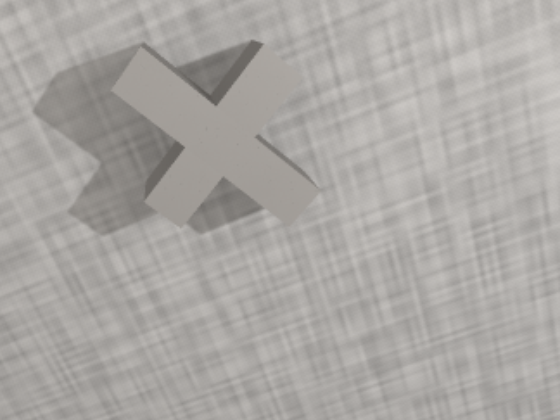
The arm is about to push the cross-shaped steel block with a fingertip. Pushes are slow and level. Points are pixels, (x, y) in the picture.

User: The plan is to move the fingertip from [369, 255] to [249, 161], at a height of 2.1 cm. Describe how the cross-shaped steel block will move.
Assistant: It slides along with almost no turn.
